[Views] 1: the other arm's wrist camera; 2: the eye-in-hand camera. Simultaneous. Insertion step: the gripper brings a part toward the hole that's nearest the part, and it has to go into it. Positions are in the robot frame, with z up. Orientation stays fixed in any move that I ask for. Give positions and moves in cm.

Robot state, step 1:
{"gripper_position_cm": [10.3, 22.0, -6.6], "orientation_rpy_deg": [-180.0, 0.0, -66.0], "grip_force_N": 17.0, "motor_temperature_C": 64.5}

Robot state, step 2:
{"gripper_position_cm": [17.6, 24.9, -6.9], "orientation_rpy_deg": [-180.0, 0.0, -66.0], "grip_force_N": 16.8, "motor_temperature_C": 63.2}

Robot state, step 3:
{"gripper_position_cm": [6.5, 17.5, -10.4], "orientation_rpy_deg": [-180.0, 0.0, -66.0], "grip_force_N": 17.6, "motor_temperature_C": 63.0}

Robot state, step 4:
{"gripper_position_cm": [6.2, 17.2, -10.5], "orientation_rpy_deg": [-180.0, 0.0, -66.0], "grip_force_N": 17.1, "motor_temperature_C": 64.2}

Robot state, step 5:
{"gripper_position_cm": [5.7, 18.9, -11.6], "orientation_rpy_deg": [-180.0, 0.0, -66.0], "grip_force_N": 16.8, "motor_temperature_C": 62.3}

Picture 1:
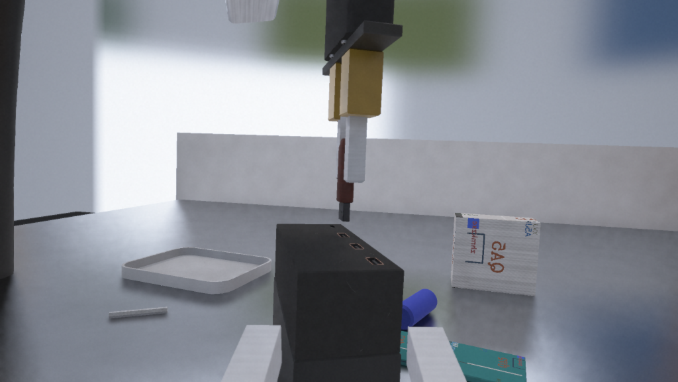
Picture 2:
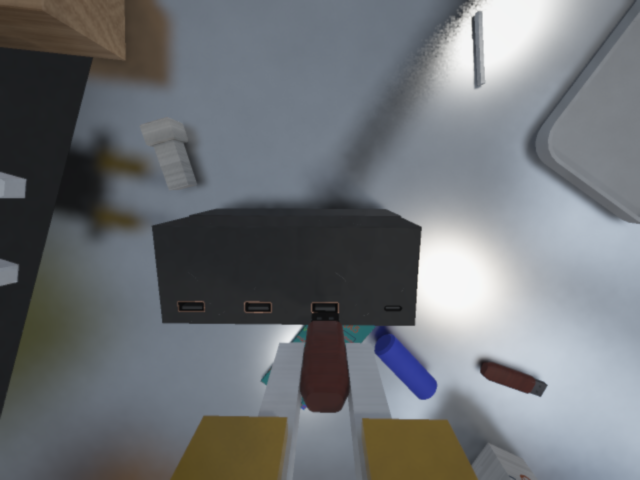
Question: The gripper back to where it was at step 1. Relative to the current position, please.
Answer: [4.6, 3.1, 5.0]
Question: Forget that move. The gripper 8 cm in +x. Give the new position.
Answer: [13.7, 18.9, -11.6]
